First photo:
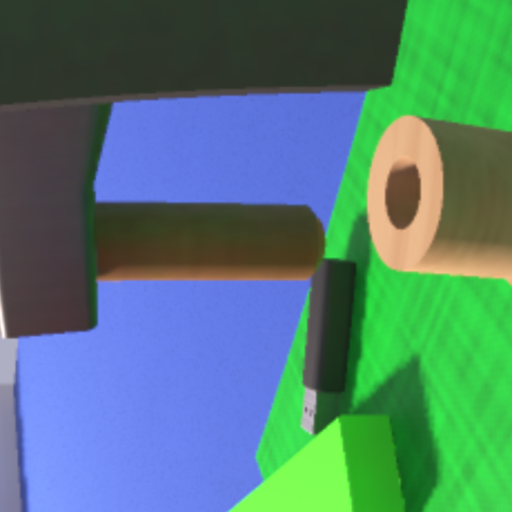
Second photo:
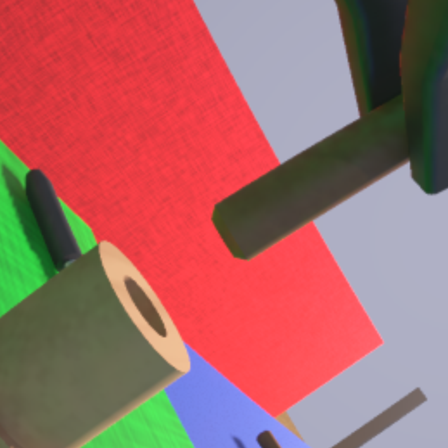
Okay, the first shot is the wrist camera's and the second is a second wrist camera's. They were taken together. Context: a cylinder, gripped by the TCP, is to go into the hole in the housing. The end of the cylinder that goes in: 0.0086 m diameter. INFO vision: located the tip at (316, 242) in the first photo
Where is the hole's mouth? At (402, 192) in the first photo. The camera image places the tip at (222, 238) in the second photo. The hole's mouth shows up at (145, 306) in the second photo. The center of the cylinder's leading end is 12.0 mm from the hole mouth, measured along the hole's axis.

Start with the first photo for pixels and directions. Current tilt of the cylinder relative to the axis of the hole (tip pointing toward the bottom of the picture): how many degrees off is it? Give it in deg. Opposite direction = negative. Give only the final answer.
-3

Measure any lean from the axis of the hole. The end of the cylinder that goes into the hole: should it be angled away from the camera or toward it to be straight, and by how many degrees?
Away from the camera, 2°

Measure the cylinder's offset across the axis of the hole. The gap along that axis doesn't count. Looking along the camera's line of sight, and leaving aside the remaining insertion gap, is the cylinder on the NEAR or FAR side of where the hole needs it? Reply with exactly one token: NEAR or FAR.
NEAR

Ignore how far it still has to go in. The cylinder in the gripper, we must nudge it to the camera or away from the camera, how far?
Away from the camera, 2.2 mm.
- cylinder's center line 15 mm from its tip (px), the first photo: (187, 241)
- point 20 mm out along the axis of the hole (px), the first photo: (246, 178)
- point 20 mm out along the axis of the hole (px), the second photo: (280, 213)
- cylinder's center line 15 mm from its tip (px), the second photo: (319, 178)
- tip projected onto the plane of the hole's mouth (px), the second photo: (148, 290)
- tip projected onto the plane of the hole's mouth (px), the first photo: (407, 249)

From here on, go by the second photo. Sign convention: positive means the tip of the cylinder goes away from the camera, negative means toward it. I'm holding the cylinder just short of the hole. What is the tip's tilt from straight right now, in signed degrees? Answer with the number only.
-2

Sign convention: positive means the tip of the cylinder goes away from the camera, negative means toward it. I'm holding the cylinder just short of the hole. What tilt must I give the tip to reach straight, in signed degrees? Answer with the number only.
2
